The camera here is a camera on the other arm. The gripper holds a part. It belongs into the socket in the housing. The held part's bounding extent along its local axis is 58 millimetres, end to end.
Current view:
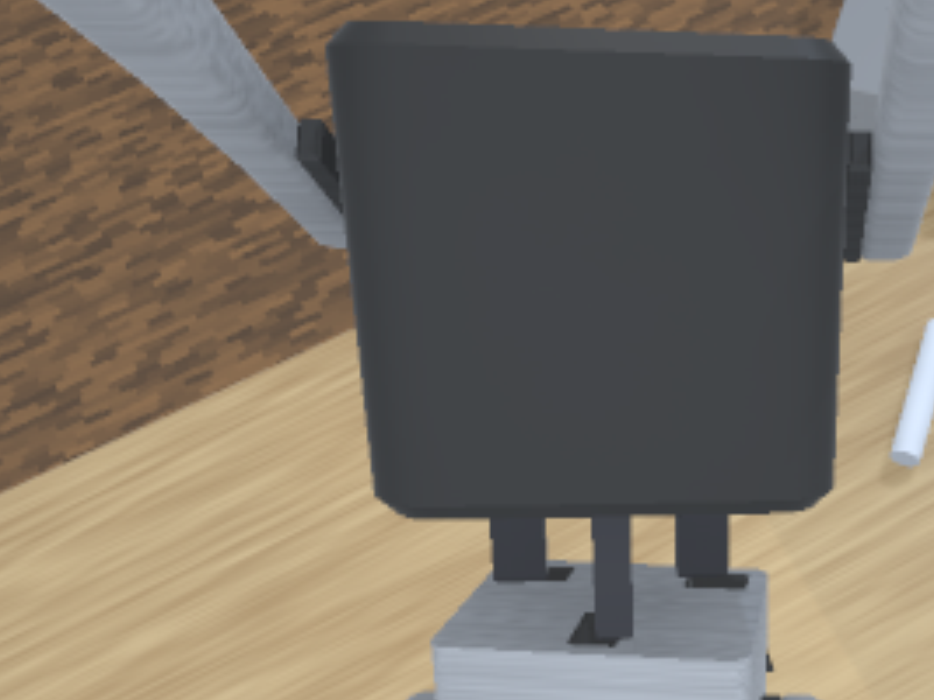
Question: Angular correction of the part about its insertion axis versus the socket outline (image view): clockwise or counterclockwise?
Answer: clockwise

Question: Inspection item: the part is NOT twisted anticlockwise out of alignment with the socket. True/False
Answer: False
